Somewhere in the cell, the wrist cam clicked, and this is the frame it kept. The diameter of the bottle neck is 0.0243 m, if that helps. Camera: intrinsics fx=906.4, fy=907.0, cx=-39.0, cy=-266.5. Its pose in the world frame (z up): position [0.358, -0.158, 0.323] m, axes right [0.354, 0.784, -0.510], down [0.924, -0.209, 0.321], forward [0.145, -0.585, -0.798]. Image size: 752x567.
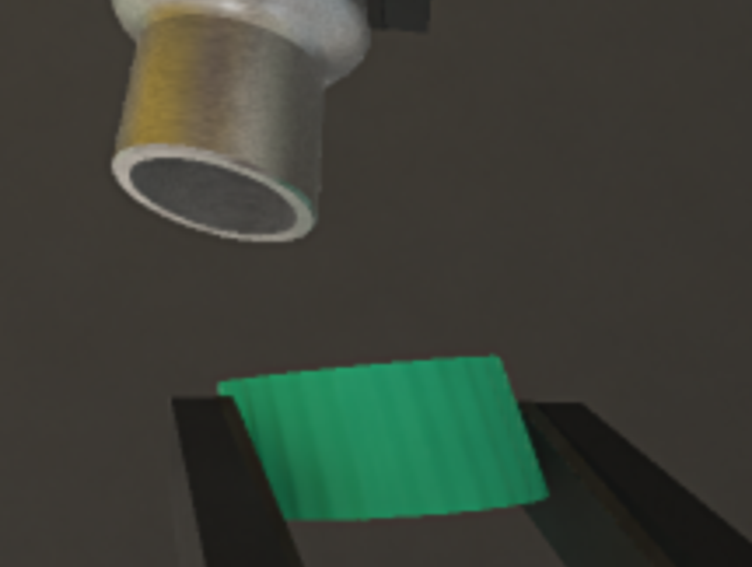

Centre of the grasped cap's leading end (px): (353, 370)
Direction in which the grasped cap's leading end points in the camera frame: [-0.07, -0.79, 0.61]
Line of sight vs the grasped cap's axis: 89°
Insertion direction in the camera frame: [0.31, -0.68, 0.66]
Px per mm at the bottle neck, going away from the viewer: 3.3
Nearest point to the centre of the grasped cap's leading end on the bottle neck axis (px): (196, 307)
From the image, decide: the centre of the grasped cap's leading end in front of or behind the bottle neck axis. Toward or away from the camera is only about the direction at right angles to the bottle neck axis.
Behind
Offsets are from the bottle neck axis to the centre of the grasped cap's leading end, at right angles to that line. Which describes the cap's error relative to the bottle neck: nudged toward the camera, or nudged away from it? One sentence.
It's nudged away from the camera.
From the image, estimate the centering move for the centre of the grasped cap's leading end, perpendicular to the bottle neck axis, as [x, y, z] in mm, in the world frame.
[-10.5, -13.4, 4.8]
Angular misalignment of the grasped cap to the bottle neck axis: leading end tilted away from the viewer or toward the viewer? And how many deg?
Toward, 12°
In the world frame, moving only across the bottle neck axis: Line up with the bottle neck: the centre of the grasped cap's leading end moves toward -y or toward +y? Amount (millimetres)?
-y, 13.4 mm
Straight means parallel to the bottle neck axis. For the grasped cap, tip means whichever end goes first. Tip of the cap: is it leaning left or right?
Left.
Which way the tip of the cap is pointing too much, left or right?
It points too much to the left.
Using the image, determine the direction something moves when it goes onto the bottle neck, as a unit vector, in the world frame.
[-0.42, 0.00, -0.91]
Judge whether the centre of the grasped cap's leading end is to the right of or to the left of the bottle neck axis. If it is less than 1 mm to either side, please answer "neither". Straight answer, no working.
Right
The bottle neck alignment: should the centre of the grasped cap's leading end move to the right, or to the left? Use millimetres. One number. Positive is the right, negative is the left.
-16.8
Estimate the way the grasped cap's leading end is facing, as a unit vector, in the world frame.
[-0.66, -0.25, -0.71]
